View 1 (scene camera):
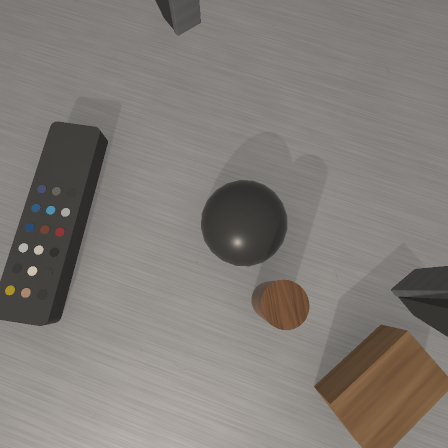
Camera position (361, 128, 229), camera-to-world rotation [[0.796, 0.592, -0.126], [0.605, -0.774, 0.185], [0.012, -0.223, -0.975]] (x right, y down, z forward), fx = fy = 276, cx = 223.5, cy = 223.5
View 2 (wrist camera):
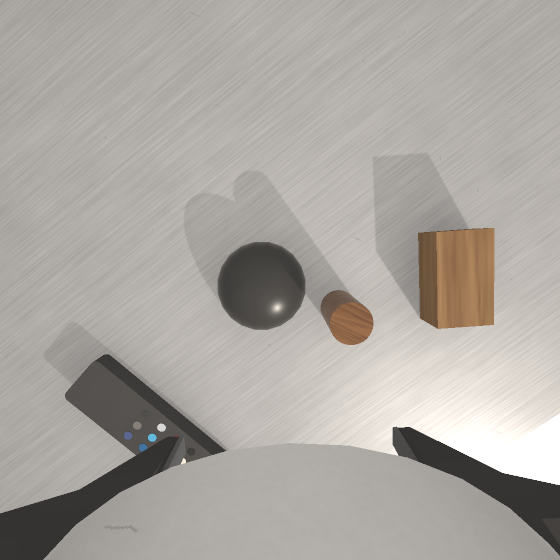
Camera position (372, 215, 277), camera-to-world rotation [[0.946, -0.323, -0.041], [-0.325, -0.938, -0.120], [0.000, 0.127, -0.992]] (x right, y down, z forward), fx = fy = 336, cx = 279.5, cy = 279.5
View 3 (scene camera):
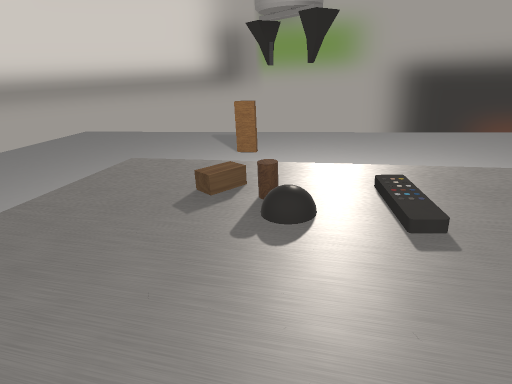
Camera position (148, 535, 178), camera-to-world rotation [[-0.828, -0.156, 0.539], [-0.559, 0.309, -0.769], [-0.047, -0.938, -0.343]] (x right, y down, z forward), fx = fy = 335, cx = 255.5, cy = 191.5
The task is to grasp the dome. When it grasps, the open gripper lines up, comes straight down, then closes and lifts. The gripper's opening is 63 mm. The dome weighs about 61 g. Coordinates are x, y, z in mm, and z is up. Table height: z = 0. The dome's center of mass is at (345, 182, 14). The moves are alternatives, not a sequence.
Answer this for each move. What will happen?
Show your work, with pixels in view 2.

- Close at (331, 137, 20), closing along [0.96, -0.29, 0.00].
Open fingertips: (223, 349) and (303, 346)
Their height above the table: 20 mm
Way in: clear.
Between the pads: nothing. They close 13 mm to the side of it.
Answer: The fingers miss it, and close on air.

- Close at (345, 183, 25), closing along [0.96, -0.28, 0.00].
Open fingertips: (217, 291) and (300, 287)
Their height above the table: 25 mm
Way in: clear.
The fingers overlap it by 12 mm from their tips.
They meet a corner or a slope.
That's too steep for friction to hold.
Answer: It slips out of the fingers as they lift.
